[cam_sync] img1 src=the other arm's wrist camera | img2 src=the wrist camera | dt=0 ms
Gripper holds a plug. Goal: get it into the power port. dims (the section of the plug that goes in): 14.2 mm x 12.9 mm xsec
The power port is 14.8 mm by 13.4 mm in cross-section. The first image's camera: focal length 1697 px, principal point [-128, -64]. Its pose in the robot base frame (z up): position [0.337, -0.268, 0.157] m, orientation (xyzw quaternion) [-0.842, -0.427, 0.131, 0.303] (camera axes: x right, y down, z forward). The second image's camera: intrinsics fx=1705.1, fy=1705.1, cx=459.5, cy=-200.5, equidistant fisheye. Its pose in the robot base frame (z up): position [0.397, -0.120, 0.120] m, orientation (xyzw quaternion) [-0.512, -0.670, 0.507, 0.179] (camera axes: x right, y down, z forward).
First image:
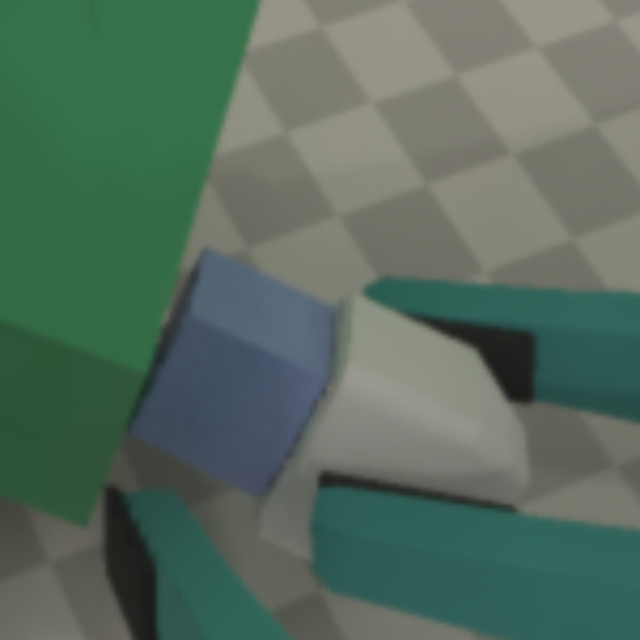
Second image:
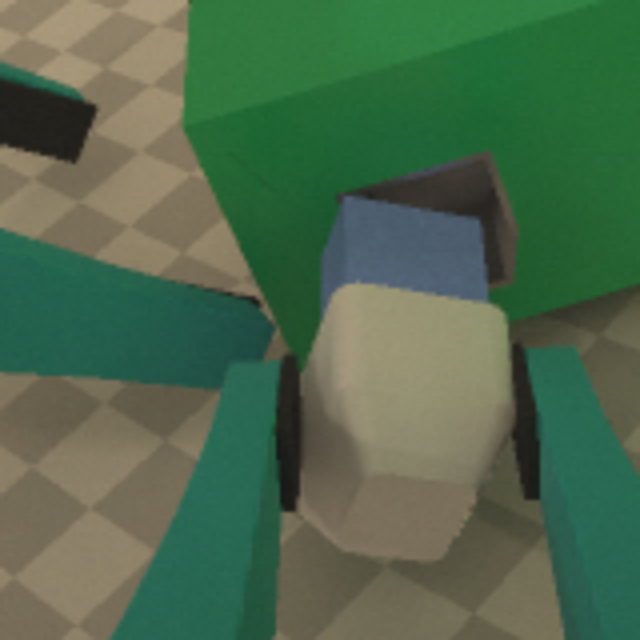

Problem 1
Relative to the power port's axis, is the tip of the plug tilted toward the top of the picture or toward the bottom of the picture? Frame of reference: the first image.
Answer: Up
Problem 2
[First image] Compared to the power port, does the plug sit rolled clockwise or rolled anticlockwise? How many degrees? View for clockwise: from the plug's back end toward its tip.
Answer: 33° clockwise
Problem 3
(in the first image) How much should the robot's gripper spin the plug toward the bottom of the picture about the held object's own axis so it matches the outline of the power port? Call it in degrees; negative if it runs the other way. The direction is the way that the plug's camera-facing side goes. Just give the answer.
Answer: 33
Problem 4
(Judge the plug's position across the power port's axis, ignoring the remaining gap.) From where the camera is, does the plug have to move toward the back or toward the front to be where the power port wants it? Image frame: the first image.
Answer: back
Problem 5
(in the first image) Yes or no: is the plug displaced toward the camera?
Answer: Yes
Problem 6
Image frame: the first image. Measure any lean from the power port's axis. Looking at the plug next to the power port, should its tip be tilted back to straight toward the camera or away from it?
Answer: Its tip should be tilted back away from the camera.
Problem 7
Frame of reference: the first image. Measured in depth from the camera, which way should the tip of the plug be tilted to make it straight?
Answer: Away from the camera
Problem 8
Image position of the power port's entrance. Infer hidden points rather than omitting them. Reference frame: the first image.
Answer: [163, 293]
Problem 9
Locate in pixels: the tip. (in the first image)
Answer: [163, 342]
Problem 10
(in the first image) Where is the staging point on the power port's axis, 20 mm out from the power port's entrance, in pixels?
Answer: [384, 373]
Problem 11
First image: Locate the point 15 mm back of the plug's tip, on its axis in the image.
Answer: [324, 420]
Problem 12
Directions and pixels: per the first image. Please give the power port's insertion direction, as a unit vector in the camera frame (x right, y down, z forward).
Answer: [-0.93, -0.31, 0.20]
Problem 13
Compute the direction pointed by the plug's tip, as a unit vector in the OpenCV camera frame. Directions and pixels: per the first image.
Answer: [-0.90, -0.41, 0.17]
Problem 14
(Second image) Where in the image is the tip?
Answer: [391, 258]
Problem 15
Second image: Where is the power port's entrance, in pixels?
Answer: [437, 237]
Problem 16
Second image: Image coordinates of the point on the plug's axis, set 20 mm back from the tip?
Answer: [400, 422]
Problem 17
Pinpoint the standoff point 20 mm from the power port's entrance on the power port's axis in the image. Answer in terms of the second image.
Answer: [459, 382]
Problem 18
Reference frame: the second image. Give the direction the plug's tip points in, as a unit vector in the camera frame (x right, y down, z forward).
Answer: [-0.06, -0.50, 0.86]
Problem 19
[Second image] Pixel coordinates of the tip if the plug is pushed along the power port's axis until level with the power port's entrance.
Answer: [390, 250]
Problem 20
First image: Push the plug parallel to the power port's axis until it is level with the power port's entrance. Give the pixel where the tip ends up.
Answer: [150, 337]
